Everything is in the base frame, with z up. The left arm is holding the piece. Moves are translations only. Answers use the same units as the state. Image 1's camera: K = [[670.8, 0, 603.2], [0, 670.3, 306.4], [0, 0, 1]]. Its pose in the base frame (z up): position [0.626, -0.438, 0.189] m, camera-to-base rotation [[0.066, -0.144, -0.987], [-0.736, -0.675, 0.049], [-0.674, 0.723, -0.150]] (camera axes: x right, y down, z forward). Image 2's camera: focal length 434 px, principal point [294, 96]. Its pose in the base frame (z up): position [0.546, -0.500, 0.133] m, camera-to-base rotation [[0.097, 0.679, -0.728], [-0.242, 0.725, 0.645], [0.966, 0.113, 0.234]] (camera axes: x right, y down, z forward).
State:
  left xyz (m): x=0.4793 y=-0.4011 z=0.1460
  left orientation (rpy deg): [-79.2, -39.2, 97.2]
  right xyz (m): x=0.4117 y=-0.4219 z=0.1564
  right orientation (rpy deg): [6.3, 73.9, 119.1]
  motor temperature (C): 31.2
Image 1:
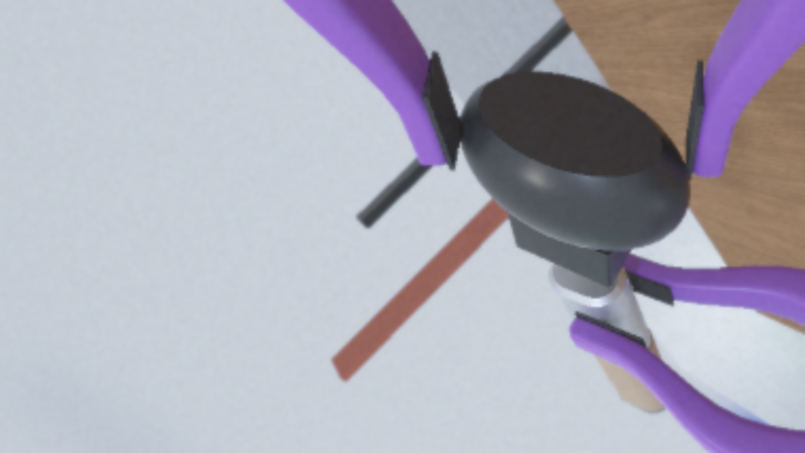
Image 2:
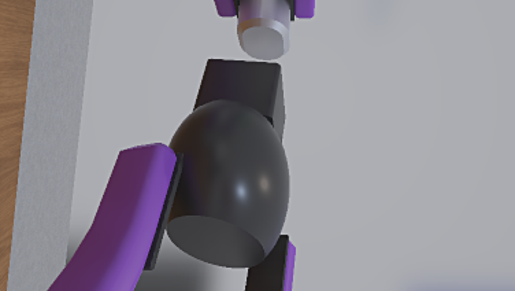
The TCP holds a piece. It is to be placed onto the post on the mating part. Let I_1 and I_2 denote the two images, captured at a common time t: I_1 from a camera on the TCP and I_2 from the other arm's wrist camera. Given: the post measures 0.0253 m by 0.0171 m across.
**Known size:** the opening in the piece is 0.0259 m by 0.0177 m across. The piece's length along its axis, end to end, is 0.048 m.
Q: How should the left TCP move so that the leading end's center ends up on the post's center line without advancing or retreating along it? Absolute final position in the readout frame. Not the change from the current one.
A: x=0.4792 y=-0.4007 z=0.1495
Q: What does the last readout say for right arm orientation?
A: [6.3, 73.9, 119.1]
